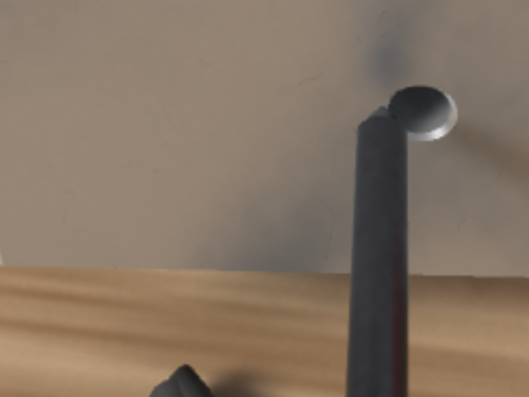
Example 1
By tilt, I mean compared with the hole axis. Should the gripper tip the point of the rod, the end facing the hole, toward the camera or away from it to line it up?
Away from it

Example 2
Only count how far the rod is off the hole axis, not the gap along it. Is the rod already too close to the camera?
Yes

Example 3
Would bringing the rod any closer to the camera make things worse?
Yes

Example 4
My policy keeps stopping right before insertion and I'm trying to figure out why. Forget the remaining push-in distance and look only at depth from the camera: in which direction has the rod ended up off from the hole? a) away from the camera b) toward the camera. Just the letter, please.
b

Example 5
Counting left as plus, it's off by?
3.3 mm

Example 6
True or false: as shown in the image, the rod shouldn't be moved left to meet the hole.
True
